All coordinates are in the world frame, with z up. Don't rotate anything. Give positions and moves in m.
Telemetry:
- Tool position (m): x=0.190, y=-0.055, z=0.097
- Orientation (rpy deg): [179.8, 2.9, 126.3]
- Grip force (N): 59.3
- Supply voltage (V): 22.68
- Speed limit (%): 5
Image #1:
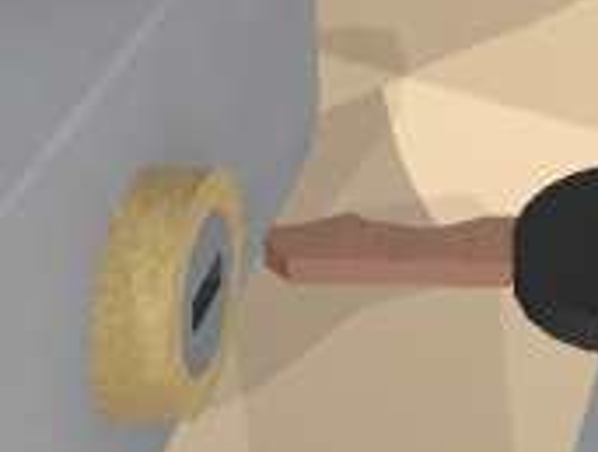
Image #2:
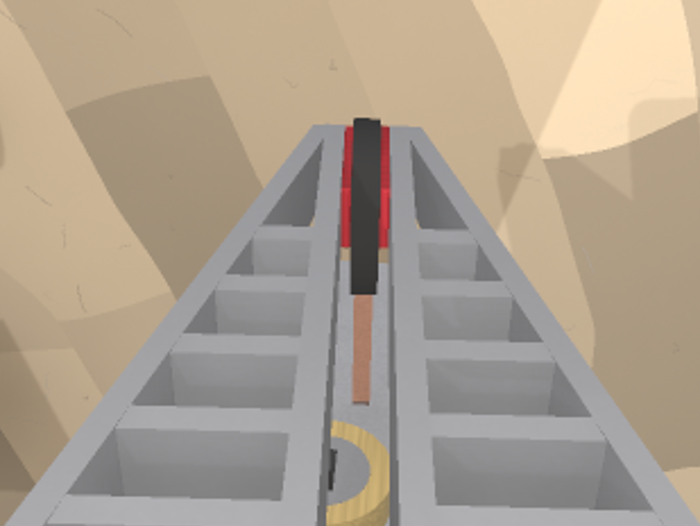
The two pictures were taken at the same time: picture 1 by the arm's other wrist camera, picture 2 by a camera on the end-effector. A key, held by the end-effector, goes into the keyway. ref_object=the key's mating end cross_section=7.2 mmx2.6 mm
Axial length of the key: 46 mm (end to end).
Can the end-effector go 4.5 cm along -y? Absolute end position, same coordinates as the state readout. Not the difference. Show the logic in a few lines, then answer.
Now at x=0.190, y=-0.055, z=0.097
Move by x=0.000, y=-0.045, z=0.000
x: 0.190 + 0.000 = 0.190
y: -0.055 - 0.045 = -0.100
z: 0.097 + 0.000 = 0.097
=> x=0.190, y=-0.100, z=0.097
